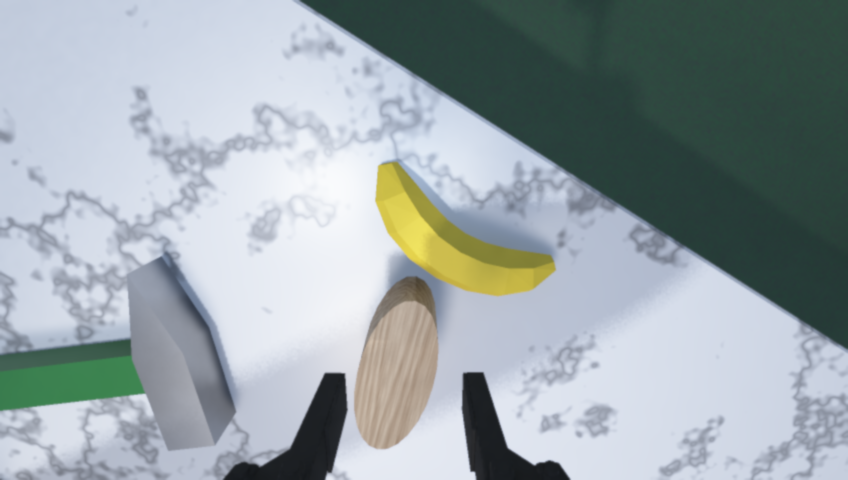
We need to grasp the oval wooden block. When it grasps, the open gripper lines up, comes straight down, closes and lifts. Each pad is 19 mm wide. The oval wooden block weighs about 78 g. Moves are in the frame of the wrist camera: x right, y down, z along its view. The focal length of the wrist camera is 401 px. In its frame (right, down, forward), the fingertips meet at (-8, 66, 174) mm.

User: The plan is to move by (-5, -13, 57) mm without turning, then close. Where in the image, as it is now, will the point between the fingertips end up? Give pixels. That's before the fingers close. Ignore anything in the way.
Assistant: (400, 331)

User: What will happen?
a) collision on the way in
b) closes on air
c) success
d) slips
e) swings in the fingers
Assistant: c

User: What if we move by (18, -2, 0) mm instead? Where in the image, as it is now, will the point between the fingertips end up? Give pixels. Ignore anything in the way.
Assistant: (446, 385)

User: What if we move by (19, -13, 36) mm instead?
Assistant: (443, 339)

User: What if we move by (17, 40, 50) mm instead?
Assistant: (439, 429)

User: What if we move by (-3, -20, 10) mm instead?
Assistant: (400, 339)

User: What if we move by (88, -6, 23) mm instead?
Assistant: (585, 360)

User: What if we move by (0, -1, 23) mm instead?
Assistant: (406, 371)

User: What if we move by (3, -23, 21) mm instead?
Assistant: (412, 327)

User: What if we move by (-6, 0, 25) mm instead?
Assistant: (395, 372)
